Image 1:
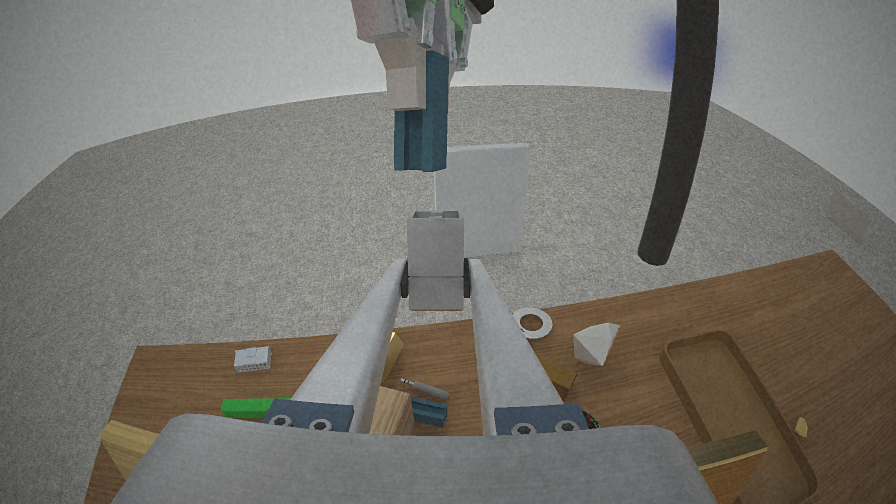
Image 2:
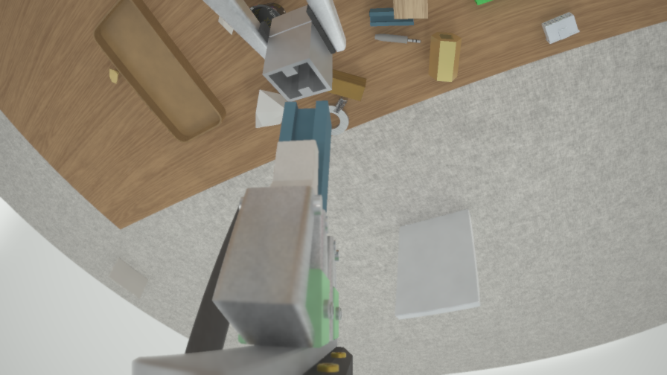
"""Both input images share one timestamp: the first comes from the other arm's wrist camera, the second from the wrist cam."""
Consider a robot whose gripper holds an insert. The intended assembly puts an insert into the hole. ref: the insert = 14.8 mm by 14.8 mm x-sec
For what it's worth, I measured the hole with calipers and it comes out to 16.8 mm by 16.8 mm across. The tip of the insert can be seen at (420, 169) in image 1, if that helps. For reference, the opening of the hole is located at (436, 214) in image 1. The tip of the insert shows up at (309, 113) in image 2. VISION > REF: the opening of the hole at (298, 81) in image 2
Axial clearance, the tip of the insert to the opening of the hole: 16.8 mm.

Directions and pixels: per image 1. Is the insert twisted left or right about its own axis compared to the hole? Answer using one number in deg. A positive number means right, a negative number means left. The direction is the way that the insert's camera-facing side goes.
-19
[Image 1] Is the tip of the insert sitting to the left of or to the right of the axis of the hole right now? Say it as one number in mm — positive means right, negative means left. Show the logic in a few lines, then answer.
Tip at (420, 169), hole at (436, 214)
Gap along the axis ≈ 16.8 mm
Pushed straight in, it lands at (421, 214)
Its miss has a component of 15.0 px left
Scale that way ≈ 2.67 px/mm
Offset = 15.0 / 2.67 = 5.6 mm
Answer: -5.6
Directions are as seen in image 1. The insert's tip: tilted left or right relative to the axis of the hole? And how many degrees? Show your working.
Tip at (420, 169)
20 mm back along its center line: (421, 115)
If it were straight, that would be at (420, 115)
The difference has a component of 1.2 px right
At about 2.74 px/mm, that's 1.2 / 2.74 = 0.4 mm
Its rear end leans asin(0.4 / 20) = 1° that way, so its tip points left
Answer: 1° left
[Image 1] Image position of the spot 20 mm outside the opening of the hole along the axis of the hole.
(436, 160)
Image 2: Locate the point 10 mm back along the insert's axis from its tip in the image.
(306, 136)
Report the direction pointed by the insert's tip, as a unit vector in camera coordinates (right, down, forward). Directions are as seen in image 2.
[0.05, -0.90, 0.43]
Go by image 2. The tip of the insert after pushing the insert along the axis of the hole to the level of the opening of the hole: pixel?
(311, 78)
